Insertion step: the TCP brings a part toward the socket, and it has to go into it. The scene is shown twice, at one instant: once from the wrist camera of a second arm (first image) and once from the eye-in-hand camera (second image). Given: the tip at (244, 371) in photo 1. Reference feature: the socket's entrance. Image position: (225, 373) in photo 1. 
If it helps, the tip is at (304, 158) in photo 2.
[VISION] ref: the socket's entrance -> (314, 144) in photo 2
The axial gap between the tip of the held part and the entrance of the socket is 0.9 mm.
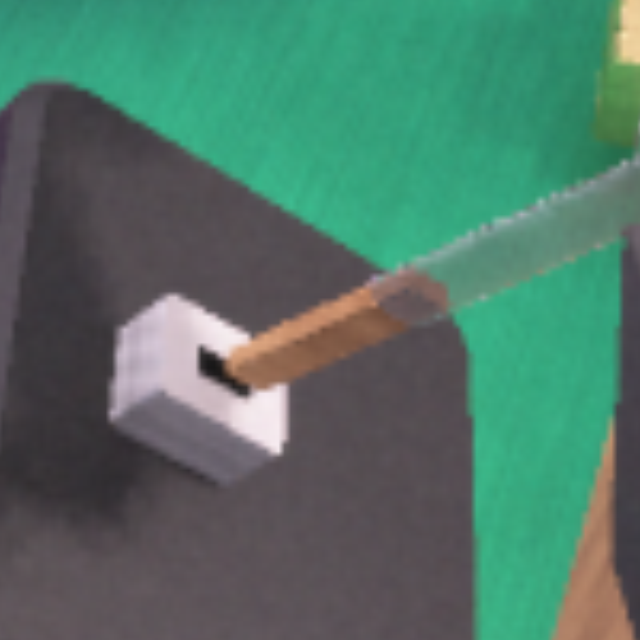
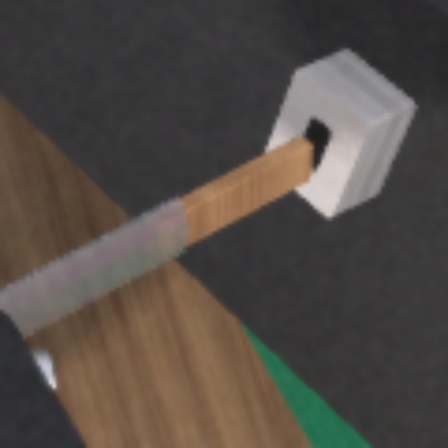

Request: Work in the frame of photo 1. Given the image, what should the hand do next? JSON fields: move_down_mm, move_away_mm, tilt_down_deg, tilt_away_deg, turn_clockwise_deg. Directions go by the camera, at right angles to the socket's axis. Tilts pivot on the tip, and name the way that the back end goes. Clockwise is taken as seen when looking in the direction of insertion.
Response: {"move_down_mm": -0.8, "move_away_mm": -0.9, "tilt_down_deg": -8, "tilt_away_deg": -4, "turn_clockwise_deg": 10}

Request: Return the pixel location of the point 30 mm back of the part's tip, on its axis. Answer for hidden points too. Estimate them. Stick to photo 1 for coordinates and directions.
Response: (579, 220)

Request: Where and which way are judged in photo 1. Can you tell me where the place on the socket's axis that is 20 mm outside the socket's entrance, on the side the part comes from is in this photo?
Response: (410, 244)

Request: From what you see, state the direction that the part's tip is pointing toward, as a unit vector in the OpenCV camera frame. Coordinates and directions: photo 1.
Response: [-0.76, 0.41, 0.51]

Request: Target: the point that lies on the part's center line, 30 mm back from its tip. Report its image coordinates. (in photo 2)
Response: (34, 302)

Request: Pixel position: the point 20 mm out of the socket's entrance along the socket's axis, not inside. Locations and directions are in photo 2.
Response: (147, 220)

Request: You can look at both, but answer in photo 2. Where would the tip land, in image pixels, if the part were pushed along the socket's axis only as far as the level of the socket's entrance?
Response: (311, 154)

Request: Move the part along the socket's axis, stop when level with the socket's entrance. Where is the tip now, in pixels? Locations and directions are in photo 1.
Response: (236, 377)

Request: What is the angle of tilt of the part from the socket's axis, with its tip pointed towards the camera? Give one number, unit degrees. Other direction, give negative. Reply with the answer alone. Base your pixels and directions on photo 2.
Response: 9

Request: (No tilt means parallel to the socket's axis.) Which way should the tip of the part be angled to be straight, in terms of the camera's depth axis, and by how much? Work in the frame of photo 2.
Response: Away from the camera, 9°
